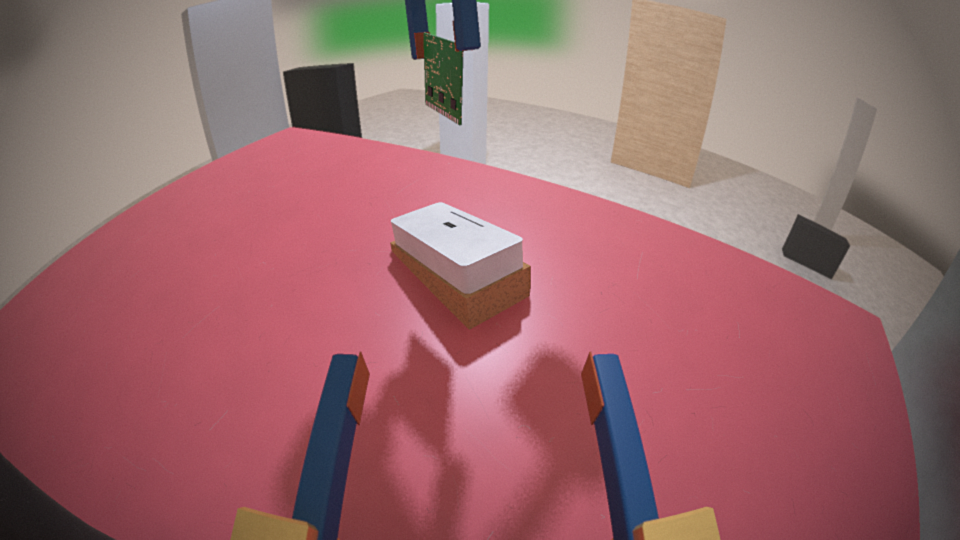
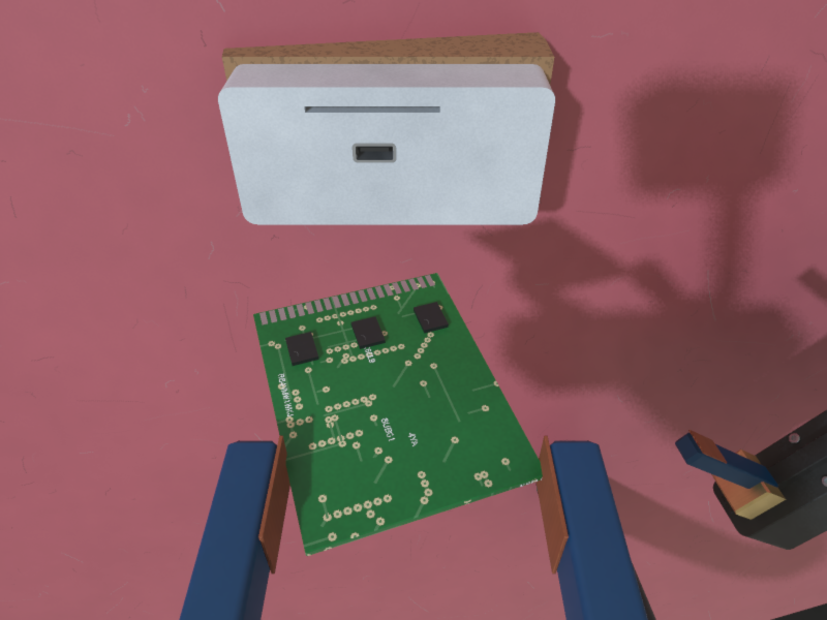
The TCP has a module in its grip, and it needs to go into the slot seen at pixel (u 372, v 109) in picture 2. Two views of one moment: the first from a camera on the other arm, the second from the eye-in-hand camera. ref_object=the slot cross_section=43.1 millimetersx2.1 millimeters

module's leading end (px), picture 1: [442, 114]
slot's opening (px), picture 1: [466, 218]
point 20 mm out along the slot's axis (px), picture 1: [463, 194]
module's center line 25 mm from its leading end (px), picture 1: [442, 80]
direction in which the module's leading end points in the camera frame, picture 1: [-0.04, 0.63, 0.77]
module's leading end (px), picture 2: [348, 294]
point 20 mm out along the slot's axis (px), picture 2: [368, 137]
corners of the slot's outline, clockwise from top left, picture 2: [304, 106], [440, 106], [440, 112], [305, 112]
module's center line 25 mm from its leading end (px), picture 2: [380, 378]
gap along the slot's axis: 81 mm
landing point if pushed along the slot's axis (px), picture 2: [368, 135]
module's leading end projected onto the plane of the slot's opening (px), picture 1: [455, 221]
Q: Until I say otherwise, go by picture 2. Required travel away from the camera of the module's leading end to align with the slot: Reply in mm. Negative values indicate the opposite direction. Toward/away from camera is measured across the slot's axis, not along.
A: -9
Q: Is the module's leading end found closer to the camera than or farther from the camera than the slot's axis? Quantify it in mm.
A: 9 mm farther
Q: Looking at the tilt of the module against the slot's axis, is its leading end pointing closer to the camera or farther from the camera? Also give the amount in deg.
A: 2 degrees closer
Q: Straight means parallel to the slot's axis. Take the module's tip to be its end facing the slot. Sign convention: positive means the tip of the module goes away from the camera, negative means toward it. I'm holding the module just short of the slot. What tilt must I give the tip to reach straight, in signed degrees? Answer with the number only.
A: 2
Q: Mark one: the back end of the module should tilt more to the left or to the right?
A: left
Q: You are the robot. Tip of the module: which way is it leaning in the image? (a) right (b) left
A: b
